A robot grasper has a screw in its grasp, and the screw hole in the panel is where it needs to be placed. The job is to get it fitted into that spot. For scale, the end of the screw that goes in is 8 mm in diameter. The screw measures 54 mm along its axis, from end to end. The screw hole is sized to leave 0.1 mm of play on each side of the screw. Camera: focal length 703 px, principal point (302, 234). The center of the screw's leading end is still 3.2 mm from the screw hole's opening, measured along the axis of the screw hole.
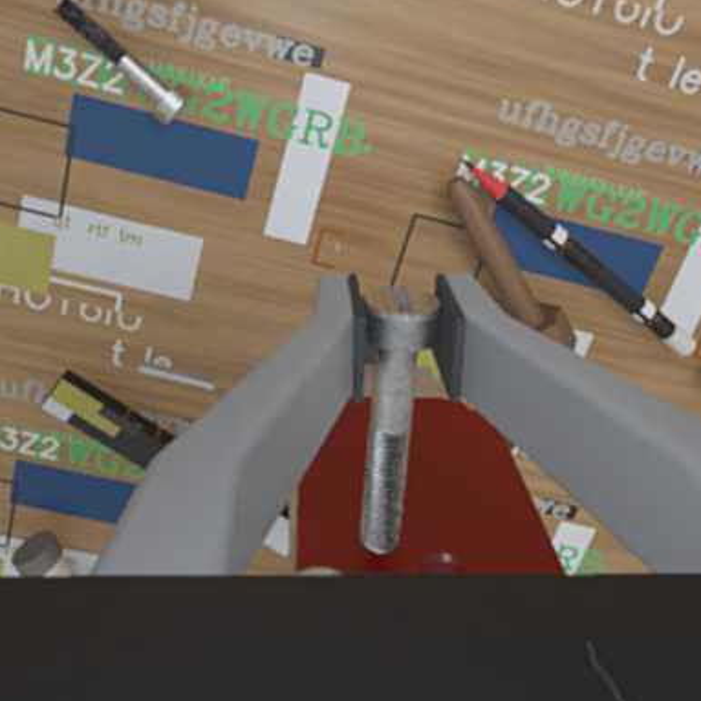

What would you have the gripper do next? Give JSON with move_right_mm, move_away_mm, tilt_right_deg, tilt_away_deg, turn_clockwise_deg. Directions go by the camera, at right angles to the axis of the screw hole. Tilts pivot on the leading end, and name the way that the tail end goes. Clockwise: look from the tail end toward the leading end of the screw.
{"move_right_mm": 13.6, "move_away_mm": -2.4, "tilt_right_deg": -1, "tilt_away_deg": -1, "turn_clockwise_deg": 0}
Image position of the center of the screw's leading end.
(379, 539)
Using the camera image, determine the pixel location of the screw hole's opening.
(445, 572)
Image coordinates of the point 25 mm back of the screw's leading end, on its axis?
(389, 435)
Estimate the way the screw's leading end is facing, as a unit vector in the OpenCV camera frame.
[-0.04, 0.95, 0.32]
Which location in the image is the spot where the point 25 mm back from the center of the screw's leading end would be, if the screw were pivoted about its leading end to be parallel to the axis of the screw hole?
(386, 435)
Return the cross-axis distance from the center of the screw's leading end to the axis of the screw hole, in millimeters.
13.8
